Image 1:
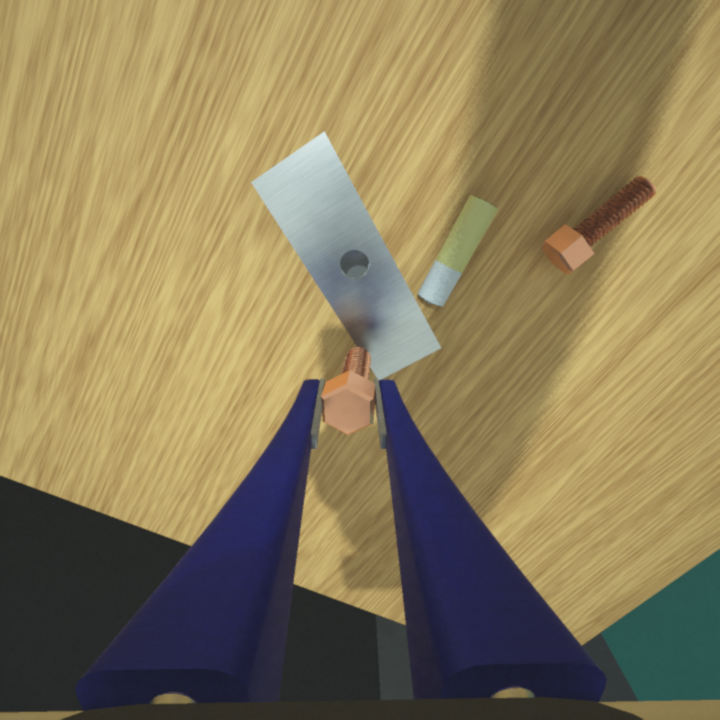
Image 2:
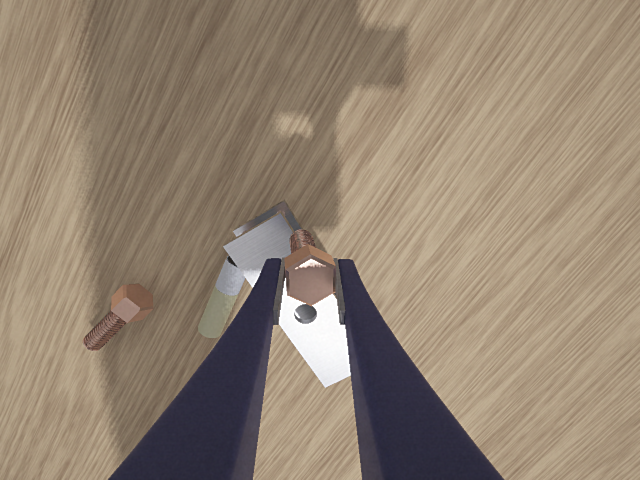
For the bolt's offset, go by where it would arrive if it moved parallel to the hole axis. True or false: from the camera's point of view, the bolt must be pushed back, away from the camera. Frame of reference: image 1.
False
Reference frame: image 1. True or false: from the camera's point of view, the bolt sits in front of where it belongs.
False
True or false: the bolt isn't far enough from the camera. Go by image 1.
False
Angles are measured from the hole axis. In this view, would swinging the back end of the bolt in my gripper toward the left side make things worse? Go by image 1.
Yes
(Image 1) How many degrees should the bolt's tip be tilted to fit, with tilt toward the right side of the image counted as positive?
-6°
